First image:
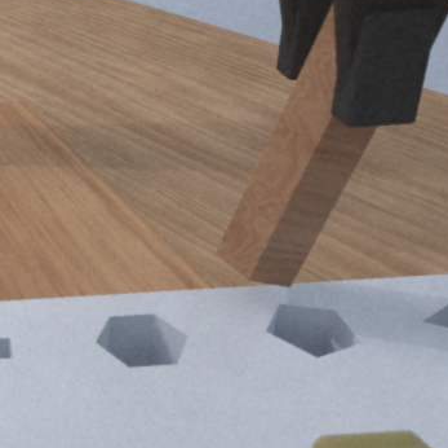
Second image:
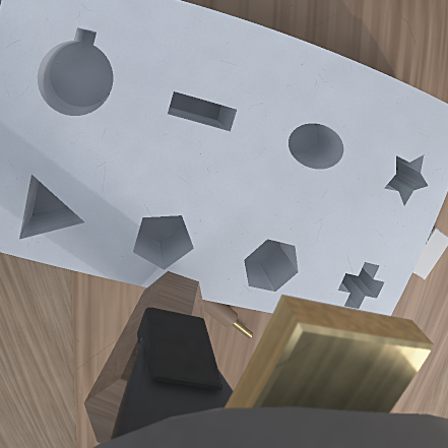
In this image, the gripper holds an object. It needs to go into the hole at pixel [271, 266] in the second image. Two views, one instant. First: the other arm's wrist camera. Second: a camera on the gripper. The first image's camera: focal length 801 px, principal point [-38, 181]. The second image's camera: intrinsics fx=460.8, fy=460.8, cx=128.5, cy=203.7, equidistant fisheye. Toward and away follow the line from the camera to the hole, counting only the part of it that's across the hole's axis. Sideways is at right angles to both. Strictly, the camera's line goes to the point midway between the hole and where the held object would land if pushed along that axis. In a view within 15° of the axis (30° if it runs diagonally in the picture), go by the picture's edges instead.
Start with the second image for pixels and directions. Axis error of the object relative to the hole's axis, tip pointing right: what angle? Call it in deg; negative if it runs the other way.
8
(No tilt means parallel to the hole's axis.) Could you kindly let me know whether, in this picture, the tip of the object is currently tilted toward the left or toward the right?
The tip is tilted toward the right.
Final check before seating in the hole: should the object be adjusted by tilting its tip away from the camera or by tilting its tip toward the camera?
It should be adjusted by tilting its tip 12° toward the camera.
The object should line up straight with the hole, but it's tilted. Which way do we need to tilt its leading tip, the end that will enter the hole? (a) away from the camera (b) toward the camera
b
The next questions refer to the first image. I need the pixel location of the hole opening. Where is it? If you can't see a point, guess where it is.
[141, 339]
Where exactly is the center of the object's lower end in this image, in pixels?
[255, 260]
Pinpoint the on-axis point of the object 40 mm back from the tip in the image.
[318, 136]
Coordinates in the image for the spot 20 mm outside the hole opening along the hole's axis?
[147, 275]
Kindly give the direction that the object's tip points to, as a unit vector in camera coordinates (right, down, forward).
[-0.22, 0.84, 0.49]
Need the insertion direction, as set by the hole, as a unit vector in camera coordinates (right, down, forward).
[0.03, 0.89, 0.45]
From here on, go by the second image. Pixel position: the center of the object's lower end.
[174, 300]
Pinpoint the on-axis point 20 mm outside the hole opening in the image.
[286, 291]
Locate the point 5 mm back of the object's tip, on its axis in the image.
[172, 306]
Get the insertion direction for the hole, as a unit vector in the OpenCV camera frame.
[0.00, -0.33, 0.94]
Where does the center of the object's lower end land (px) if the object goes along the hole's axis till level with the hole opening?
[172, 287]
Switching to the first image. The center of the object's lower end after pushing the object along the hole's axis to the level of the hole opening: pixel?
[250, 291]
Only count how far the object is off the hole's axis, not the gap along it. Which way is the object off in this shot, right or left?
It's off to the right.
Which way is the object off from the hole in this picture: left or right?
right
